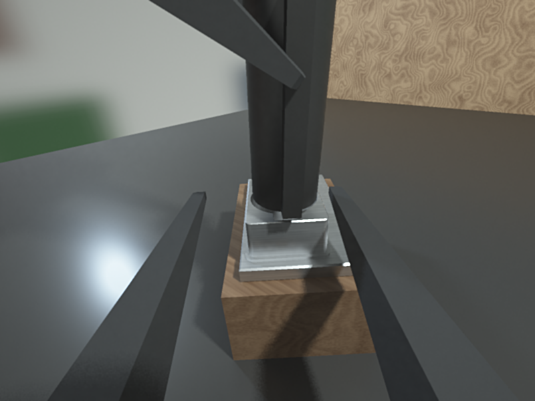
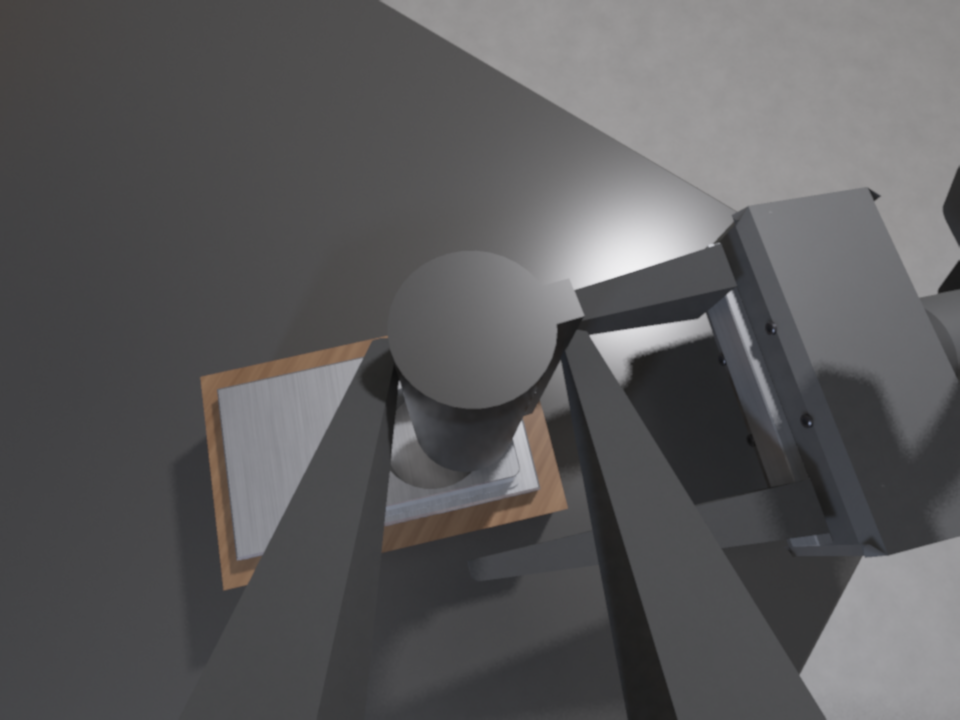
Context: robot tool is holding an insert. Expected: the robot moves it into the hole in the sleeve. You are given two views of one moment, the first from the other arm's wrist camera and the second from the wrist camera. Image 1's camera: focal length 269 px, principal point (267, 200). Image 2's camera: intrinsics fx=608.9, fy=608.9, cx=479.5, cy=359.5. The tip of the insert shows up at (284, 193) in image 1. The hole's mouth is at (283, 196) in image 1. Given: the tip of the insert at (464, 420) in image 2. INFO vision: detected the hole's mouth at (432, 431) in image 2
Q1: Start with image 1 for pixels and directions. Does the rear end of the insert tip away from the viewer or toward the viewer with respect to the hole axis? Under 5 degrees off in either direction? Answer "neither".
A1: neither

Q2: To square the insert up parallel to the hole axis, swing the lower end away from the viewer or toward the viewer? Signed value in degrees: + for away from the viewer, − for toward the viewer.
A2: -3.5

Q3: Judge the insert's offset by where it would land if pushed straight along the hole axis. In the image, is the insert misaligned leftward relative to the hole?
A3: No

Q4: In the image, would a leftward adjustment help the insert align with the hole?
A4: Yes

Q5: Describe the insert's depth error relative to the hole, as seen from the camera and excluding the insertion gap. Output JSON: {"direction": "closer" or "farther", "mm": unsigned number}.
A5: {"direction": "closer", "mm": 12.1}

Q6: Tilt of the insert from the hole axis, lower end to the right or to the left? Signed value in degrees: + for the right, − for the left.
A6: -2.6

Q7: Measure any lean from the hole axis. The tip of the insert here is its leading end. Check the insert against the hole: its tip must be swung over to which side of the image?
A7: Right
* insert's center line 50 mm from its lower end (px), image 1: (286, 97)
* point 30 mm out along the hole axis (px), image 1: (282, 148)
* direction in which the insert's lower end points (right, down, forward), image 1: [0.01, 0.84, 0.54]
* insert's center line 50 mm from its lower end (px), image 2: (468, 378)
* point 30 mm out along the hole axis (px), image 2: (423, 417)
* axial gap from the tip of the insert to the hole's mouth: 8.2 mm
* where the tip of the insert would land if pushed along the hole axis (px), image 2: (465, 424)
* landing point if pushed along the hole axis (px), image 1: (284, 206)

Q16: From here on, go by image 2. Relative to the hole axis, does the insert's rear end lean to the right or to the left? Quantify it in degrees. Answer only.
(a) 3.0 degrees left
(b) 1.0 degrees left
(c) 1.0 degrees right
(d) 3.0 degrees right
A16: d

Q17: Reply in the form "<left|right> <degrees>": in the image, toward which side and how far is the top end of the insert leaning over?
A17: right 3.0

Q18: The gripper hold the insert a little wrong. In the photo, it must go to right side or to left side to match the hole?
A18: Left side

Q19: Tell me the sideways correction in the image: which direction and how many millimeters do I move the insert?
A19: Left, 11.8 mm

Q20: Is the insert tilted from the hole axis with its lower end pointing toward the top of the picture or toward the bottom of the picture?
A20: down

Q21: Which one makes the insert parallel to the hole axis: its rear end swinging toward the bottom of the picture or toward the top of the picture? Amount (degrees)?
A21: down, 3.1 degrees
